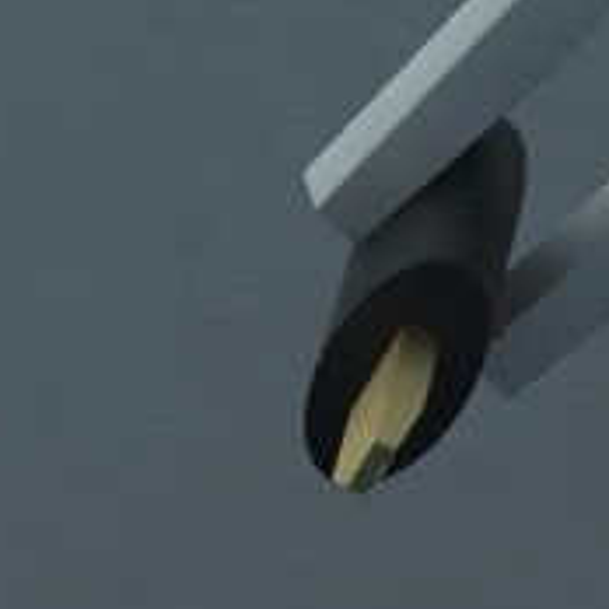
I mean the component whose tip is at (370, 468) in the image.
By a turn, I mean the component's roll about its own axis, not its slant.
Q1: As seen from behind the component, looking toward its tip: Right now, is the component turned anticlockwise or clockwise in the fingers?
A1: Clockwise
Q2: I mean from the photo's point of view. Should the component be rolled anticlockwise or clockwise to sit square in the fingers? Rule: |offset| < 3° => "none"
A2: Clockwise
